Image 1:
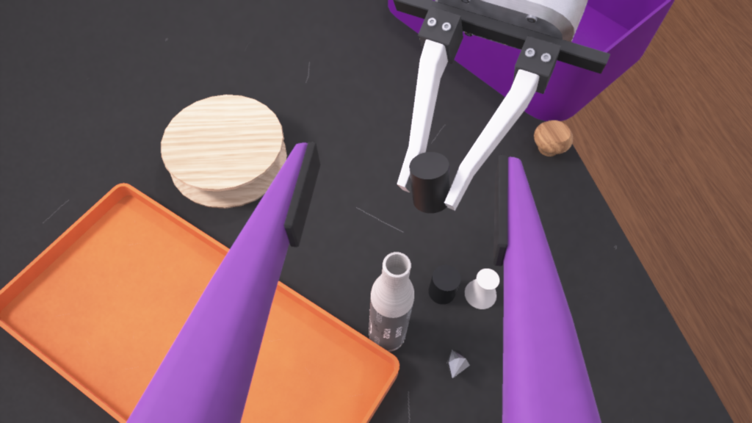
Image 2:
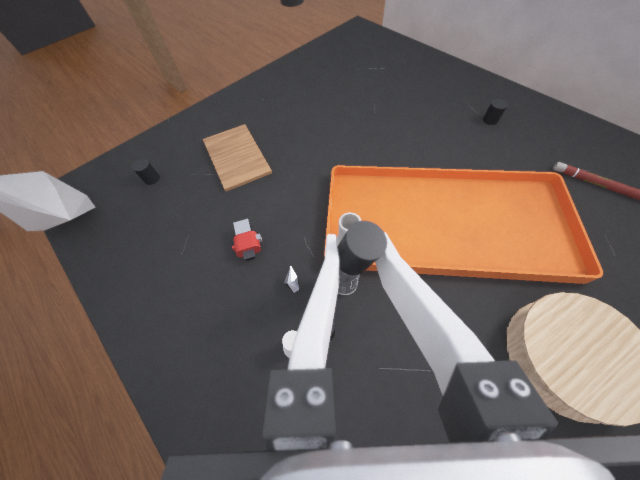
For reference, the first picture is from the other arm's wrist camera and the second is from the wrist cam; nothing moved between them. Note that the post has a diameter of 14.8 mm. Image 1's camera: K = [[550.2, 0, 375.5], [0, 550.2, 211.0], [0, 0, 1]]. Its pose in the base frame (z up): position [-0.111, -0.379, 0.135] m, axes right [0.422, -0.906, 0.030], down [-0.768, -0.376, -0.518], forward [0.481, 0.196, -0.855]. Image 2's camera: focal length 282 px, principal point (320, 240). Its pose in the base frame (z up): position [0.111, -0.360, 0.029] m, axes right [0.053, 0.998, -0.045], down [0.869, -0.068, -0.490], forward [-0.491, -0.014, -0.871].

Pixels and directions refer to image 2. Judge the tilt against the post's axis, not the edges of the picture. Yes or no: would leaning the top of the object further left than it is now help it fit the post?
yes
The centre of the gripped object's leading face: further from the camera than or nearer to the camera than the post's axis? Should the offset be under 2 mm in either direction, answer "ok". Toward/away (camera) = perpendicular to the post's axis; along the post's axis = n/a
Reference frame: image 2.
Nearer
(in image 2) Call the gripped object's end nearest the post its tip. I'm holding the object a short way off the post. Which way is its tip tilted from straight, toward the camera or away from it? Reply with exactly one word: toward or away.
away
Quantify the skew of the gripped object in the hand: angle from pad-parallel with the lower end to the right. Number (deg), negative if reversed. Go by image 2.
-11
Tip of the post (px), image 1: (397, 264)
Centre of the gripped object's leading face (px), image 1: (431, 199)
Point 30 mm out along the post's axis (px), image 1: (400, 237)
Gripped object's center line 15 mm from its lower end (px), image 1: (430, 179)
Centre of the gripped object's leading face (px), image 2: (351, 257)
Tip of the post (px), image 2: (350, 221)
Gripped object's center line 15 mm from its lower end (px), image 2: (360, 247)
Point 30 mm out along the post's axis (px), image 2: (352, 192)
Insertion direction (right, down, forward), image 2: [0.05, 0.49, 0.87]
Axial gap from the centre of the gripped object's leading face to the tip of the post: 17.3 mm
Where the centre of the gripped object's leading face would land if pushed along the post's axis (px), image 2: (350, 270)
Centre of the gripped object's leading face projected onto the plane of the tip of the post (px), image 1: (428, 216)
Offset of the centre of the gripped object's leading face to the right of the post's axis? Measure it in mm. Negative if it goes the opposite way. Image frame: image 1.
11.7
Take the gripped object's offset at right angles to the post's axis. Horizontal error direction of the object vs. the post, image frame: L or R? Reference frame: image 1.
R
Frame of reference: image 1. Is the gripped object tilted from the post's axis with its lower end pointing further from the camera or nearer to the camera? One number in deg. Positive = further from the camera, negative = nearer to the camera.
-9
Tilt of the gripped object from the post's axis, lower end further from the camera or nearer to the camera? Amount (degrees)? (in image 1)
9° nearer
